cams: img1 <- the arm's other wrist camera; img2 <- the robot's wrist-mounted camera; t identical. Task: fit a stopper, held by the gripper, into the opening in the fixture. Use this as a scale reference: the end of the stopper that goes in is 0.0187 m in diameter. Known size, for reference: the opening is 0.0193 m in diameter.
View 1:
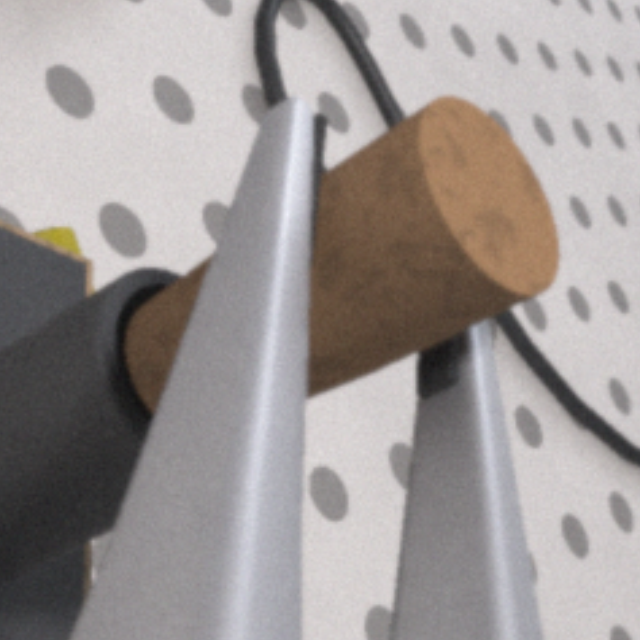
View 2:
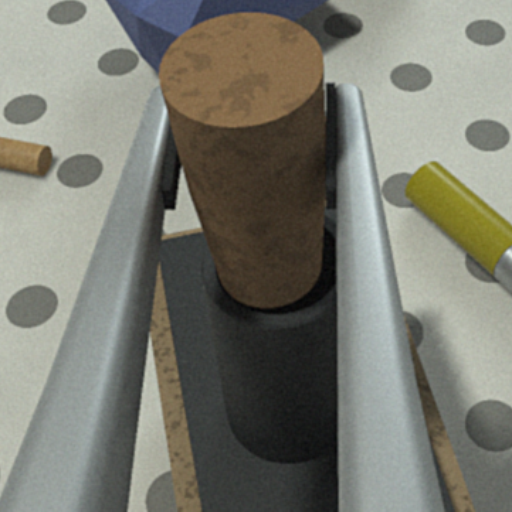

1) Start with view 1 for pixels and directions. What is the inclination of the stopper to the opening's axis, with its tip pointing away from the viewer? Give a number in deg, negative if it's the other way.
2

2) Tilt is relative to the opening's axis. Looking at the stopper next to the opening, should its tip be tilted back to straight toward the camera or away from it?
Its tip should be tilted back toward the camera.

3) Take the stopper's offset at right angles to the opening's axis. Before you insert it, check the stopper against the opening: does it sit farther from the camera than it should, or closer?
Closer
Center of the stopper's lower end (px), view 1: (185, 367)
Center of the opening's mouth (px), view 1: (186, 367)
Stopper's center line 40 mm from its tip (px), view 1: (484, 198)
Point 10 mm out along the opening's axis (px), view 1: (254, 329)
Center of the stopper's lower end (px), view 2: (269, 263)
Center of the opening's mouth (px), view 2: (278, 261)
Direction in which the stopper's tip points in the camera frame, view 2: [0.04, 0.68, 0.74]
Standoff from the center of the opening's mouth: 1.5 mm
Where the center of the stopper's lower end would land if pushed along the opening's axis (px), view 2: (270, 269)
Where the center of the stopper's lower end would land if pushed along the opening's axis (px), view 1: (175, 373)

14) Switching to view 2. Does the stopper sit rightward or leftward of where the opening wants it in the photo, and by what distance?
Leftward, 1.4 mm

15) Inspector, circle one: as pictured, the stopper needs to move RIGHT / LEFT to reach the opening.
Right
